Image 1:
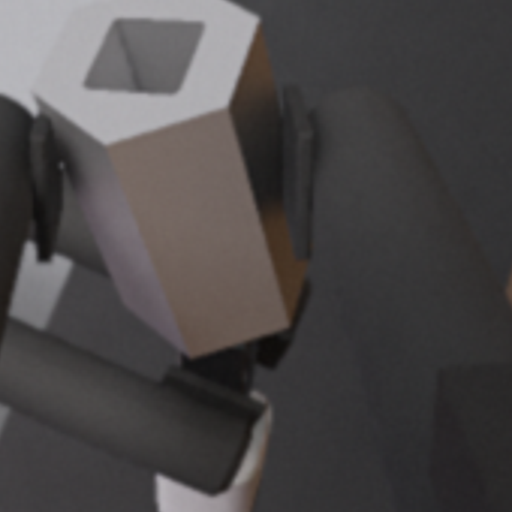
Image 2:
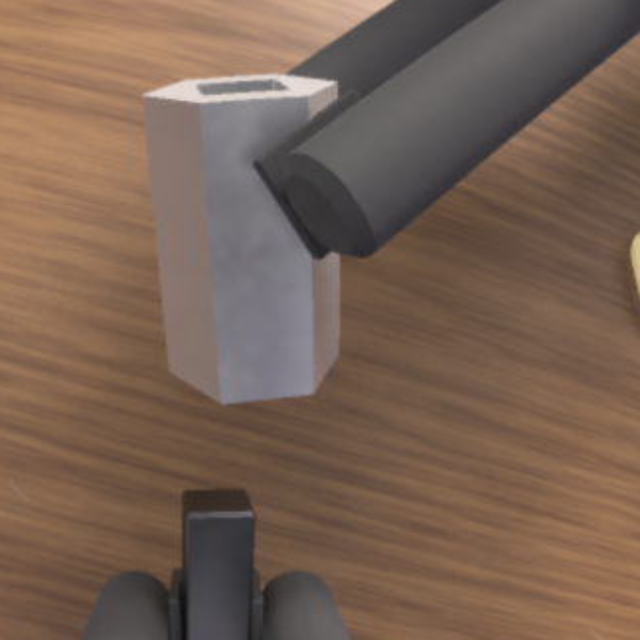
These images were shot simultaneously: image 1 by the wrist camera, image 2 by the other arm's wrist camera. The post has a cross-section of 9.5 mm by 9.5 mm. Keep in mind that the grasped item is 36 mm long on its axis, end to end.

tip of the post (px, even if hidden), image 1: [222, 308]
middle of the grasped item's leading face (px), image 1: [219, 277]
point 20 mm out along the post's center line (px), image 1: [226, 237]
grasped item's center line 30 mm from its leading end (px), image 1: [160, 101]
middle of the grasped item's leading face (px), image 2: [255, 364]
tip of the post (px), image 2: [217, 500]
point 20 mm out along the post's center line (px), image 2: [219, 357]
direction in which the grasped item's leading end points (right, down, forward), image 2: [0.06, 0.82, 0.57]
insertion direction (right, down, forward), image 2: [-0.02, 0.94, 0.33]
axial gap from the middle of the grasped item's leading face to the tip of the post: 19 mm
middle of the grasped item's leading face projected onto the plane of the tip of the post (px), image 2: [251, 498]
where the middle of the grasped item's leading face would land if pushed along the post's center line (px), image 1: [215, 341]

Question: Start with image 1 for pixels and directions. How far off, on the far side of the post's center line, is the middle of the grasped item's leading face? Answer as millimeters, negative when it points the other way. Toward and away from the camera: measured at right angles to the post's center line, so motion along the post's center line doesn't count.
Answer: -5

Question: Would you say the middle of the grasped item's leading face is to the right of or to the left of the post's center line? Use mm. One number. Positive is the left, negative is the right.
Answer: 1

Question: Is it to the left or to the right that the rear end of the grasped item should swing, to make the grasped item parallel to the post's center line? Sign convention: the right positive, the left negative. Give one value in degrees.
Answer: 13

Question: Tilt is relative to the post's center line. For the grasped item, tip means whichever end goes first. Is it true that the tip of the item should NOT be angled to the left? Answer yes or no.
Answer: no

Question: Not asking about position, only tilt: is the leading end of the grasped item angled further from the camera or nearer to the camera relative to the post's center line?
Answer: nearer

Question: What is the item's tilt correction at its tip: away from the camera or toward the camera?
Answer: The tip needs 9° away from the camera.

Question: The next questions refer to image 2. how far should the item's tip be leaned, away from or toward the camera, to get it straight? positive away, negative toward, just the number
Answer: -15°

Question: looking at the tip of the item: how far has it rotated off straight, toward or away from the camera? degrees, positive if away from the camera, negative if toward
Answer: +15°

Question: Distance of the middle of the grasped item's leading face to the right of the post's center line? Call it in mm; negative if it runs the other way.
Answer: 5
